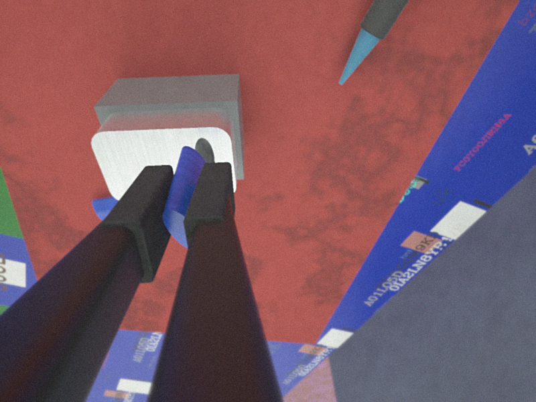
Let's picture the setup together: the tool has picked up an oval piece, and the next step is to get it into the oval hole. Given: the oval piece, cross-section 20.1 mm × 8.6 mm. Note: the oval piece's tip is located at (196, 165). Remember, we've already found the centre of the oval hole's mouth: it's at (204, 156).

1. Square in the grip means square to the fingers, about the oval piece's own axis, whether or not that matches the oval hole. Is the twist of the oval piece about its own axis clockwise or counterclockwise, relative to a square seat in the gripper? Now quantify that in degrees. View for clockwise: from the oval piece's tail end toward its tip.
counterclockwise, 21 deg

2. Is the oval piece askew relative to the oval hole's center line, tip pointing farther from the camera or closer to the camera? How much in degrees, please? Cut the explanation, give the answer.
0 deg

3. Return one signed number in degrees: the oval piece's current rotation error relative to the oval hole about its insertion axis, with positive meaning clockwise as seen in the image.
-21

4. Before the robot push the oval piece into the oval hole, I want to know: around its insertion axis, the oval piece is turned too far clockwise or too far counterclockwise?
Too far counterclockwise

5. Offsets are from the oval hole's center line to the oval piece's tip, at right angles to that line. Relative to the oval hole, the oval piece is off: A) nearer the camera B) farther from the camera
A

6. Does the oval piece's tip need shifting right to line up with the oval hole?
yes

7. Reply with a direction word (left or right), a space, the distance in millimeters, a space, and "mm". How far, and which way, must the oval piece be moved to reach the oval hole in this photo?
right 2.7 mm
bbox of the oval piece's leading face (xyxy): [181, 145, 211, 183]
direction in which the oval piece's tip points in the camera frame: [-0.05, -0.63, 0.77]
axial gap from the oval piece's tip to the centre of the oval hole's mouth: 22.0 mm
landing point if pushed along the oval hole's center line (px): (202, 139)
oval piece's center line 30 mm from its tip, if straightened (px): (186, 213)
